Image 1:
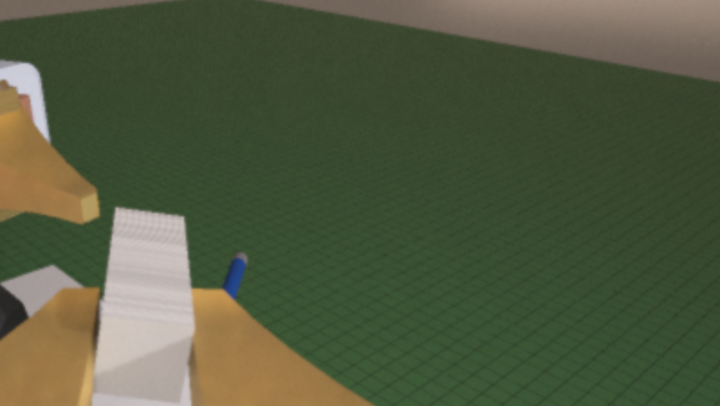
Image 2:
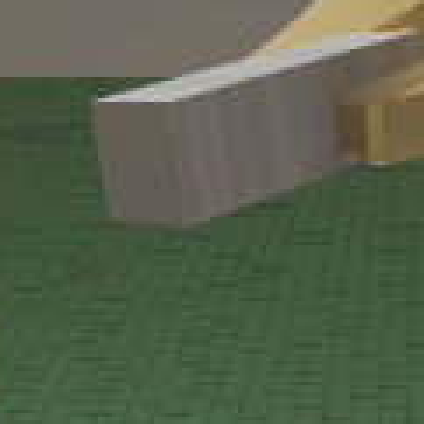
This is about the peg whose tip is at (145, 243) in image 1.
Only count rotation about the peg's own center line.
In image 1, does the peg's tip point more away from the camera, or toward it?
Away
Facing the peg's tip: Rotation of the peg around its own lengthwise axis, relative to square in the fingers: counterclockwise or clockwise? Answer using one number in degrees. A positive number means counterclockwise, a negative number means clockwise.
+7
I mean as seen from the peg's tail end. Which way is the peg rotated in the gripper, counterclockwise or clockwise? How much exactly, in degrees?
7 degrees clockwise
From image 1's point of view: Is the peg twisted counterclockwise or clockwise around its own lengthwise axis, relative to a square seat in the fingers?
Clockwise
